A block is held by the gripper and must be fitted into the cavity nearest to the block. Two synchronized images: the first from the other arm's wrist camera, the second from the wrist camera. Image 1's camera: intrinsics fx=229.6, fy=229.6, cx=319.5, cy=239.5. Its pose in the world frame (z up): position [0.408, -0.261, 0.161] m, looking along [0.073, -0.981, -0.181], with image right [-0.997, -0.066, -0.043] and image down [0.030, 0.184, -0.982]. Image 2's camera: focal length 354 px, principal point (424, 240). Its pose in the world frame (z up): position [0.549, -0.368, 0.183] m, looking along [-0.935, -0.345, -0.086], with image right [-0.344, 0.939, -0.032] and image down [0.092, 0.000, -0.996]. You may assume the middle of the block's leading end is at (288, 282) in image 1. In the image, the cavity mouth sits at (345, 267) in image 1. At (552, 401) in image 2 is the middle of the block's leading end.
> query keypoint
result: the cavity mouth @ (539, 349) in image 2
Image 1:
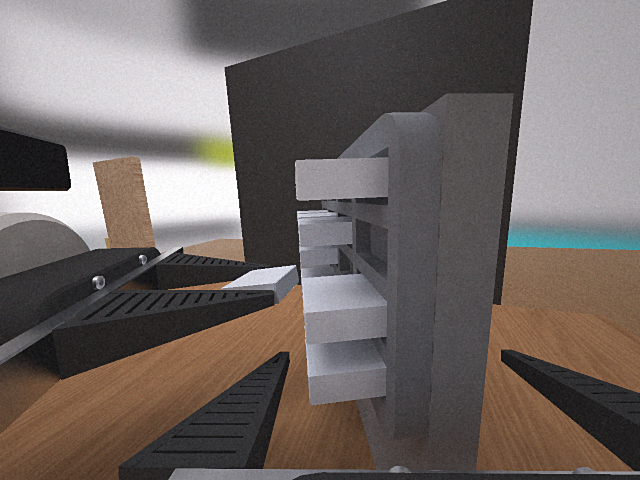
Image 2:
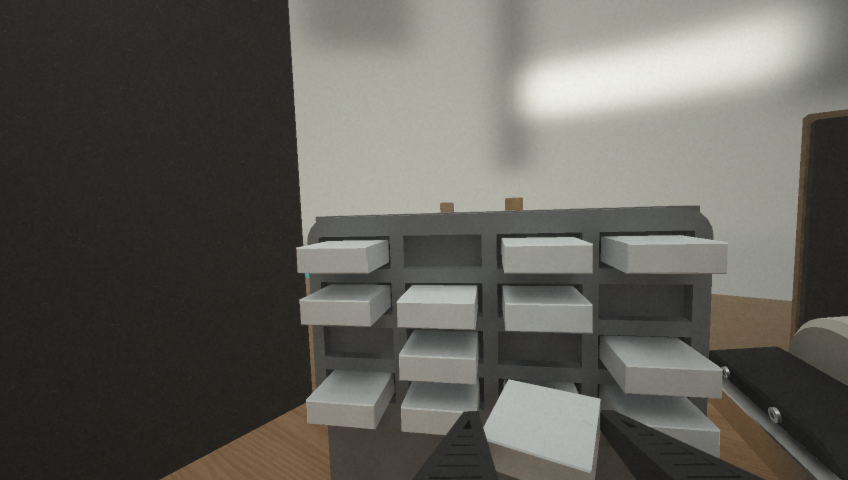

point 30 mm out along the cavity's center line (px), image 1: (285, 272)
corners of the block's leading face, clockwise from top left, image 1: (275, 283), (296, 265), (299, 281), (279, 302)
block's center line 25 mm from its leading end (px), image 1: (245, 286)
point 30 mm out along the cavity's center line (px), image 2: (552, 386)
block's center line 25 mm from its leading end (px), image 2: (534, 459)
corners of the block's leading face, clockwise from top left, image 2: (510, 380), (599, 398), (599, 424), (511, 402)
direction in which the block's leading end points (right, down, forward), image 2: [0.49, -0.23, 0.84]
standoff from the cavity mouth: 29.0 mm
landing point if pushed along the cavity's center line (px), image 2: (539, 362)
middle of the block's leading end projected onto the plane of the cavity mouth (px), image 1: (345, 277)

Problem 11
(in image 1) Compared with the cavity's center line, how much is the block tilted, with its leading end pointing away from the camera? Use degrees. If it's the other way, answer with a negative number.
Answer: -21

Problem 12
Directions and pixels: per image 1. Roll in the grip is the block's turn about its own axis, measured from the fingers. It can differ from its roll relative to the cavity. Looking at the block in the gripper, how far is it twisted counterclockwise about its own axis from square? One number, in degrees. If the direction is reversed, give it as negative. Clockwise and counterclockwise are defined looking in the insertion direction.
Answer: 5

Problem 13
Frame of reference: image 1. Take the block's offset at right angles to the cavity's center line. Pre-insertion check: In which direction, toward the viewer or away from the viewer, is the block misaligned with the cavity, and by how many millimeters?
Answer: Away from the viewer, 1.4 mm

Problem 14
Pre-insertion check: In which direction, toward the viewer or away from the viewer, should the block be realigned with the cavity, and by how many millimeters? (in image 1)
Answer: Toward the viewer, 1.4 mm

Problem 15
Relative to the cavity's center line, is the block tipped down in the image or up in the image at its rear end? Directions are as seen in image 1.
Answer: down

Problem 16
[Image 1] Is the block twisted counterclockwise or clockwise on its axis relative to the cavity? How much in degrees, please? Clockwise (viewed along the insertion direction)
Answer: counterclockwise, 2°

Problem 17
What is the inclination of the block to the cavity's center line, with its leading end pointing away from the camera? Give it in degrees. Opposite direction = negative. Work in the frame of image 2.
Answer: -2

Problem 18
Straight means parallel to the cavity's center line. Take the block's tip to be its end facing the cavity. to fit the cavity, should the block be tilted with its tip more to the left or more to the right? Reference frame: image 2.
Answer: left

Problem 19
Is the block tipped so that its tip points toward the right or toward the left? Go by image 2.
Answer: Its tip points toward the right.
